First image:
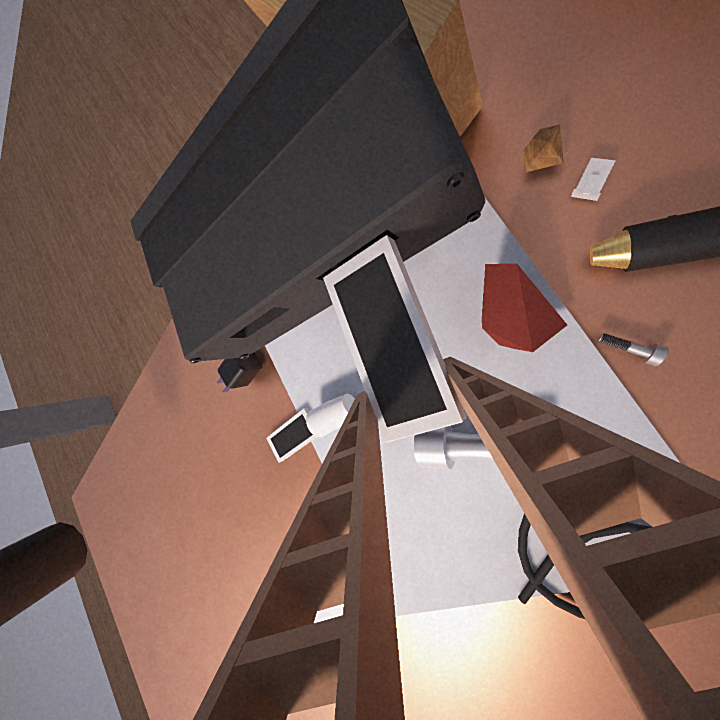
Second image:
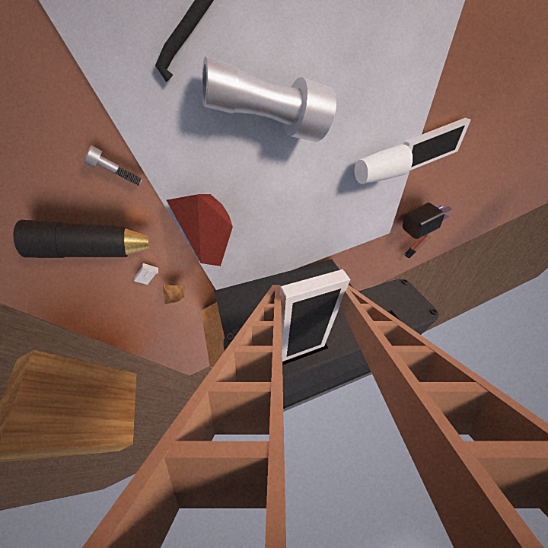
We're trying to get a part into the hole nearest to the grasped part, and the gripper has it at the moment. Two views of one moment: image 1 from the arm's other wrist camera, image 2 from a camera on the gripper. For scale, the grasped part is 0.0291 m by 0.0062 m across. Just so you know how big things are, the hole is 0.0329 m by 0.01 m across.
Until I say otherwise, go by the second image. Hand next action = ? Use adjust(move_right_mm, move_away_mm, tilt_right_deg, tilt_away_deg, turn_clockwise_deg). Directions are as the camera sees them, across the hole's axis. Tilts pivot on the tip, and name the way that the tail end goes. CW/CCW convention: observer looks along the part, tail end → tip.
adjust(0.3, 0.1, 0, 0, 0)

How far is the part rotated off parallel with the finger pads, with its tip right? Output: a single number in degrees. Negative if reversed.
-1.2

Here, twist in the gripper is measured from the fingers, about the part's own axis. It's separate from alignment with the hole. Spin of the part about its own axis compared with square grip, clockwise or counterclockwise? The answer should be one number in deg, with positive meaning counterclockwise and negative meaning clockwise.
20.3
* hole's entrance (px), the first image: (355, 258)
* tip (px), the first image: (356, 258)
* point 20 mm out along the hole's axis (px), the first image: (375, 308)
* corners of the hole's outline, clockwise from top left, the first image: (315, 278), (387, 229), (399, 237), (330, 282)
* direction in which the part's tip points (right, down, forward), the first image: [-0.35, -0.93, 0.12]
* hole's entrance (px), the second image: (301, 349)
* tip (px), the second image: (301, 349)
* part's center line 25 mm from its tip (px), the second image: (305, 330)
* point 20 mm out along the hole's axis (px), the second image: (304, 334)
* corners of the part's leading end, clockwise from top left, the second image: (277, 352), (319, 337), (324, 346), (281, 362)
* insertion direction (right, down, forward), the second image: [-0.02, 0.67, 0.74]
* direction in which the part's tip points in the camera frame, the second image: [-0.02, 0.67, 0.74]
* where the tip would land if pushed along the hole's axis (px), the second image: (301, 349)
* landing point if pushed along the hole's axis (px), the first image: (356, 258)
